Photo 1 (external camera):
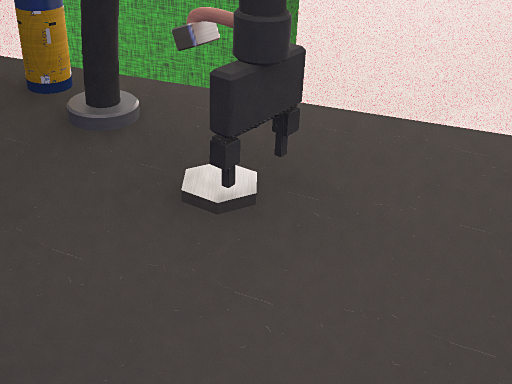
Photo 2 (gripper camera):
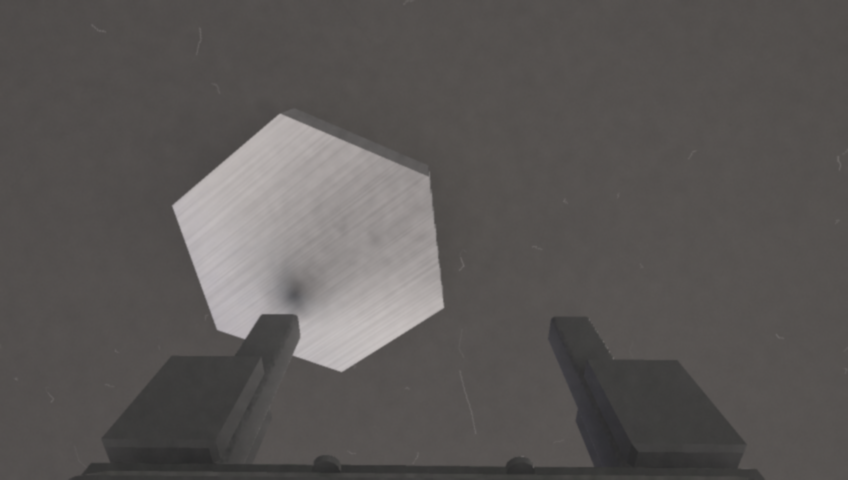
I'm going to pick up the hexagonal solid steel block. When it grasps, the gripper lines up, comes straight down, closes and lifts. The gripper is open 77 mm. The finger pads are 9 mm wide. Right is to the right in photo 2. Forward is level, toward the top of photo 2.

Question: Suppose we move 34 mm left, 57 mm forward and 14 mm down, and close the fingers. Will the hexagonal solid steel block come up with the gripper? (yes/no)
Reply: no

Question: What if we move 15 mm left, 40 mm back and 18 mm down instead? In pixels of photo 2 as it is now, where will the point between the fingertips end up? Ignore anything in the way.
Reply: [384, 389]

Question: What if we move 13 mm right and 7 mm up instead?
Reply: [466, 341]

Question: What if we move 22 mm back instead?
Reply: [424, 383]
